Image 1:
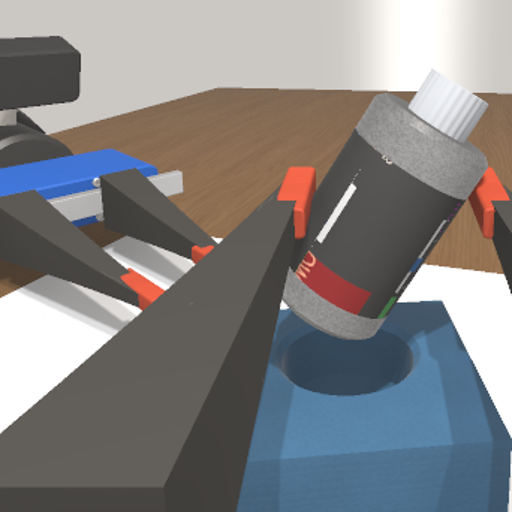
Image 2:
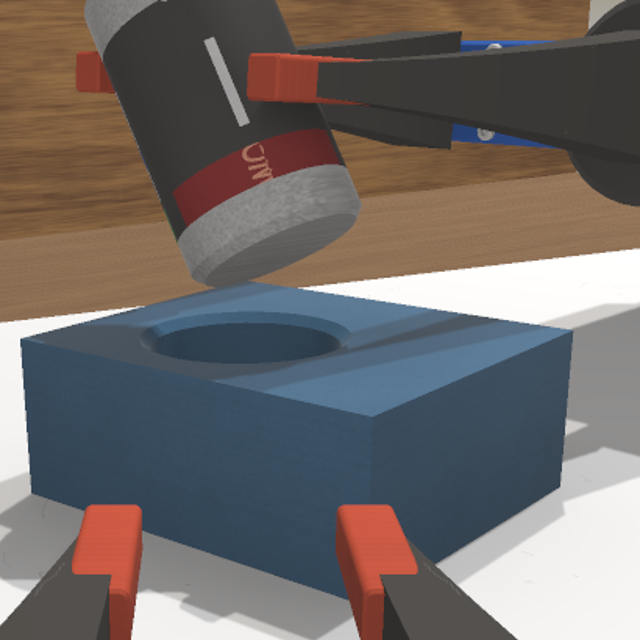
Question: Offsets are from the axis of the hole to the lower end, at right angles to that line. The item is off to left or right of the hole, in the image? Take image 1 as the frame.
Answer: Left
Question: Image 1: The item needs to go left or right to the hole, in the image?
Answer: Right
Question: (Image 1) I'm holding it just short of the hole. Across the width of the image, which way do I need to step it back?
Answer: To the right.
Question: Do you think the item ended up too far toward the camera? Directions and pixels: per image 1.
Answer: Yes
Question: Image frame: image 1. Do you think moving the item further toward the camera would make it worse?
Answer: Yes
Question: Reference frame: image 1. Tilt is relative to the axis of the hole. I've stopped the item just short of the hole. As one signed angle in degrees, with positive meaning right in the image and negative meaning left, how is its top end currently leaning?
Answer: 32°
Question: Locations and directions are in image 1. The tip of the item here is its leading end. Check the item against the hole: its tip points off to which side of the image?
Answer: Left
